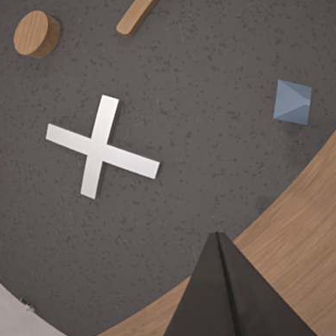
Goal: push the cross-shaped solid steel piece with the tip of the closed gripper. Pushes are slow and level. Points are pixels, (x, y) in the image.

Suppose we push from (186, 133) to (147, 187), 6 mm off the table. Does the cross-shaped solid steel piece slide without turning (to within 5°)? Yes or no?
No
